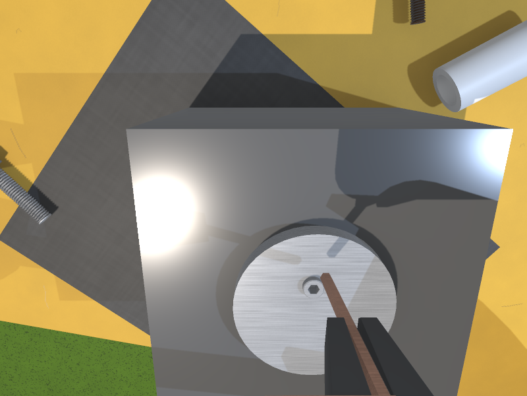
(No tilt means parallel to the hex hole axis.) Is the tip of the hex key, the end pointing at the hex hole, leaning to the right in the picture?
No

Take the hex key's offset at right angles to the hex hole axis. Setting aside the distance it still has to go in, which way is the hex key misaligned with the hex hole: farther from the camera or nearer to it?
Nearer

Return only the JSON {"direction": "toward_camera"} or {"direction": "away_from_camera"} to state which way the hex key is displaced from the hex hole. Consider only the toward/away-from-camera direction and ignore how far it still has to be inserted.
{"direction": "toward_camera"}

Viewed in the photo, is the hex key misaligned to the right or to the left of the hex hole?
Right

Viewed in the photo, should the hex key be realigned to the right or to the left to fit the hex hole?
Left

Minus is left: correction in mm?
-6.1 mm

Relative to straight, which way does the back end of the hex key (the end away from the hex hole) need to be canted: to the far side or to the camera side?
Far side

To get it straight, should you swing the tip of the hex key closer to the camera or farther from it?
closer

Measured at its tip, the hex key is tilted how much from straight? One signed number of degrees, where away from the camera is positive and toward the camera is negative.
+8°
